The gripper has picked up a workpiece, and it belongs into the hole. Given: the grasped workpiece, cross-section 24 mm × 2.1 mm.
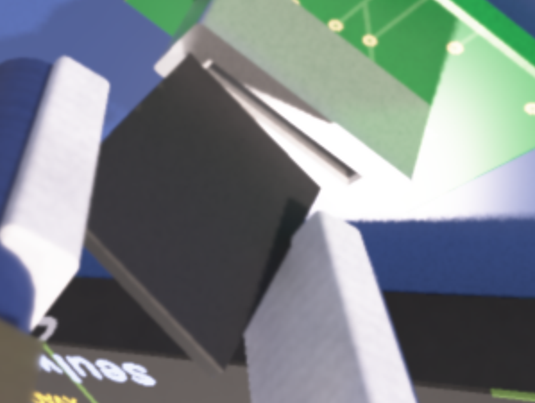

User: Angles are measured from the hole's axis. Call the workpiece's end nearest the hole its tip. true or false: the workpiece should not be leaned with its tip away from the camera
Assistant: true
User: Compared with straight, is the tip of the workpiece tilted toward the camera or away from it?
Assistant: The tip is tilted 14° away from the camera.
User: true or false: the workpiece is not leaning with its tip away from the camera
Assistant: false
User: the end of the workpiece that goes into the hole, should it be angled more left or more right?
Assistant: left
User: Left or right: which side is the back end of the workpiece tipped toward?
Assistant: Left
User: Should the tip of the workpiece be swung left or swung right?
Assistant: It should be swung left.
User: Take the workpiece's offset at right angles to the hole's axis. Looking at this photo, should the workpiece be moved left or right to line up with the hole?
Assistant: It should be moved right.
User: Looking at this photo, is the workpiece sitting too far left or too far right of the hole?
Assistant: It's sitting too far left.
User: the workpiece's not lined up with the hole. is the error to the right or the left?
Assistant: to the left
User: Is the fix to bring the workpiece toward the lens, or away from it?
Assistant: Away from the lens, 1 mm.
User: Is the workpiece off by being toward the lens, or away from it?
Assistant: Toward the lens, 1 mm.
